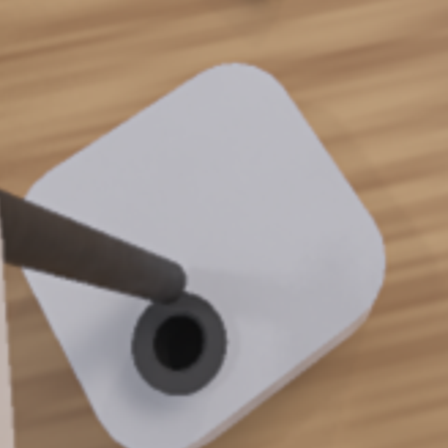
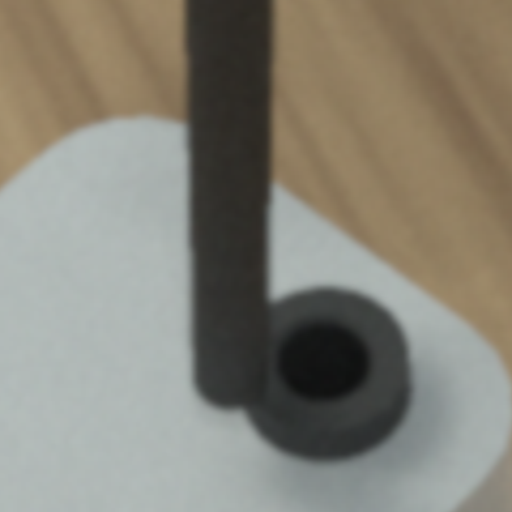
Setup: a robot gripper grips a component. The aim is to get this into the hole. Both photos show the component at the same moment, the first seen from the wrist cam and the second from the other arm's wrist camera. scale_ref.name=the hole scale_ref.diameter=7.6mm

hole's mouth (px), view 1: (178, 341)
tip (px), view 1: (166, 282)
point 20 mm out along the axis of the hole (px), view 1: (161, 329)
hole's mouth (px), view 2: (323, 357)
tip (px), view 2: (230, 375)
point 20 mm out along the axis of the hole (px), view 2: (309, 208)
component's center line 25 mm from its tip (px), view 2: (229, 220)
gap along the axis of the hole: 3.0 mm
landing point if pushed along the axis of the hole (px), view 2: (233, 397)
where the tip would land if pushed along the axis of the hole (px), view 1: (169, 284)
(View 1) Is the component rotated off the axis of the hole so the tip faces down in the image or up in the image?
up
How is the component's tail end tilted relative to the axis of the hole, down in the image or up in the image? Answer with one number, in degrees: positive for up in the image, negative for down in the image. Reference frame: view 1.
-2
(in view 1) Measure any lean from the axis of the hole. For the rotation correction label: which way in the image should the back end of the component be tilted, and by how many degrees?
Right, 8°
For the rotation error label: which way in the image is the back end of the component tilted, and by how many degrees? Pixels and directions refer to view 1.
Left, 8°
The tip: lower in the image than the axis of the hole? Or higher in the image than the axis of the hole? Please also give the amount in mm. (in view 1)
7.8 mm higher
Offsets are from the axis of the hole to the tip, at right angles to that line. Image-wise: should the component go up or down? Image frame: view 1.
Down
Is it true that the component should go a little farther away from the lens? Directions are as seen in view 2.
Yes
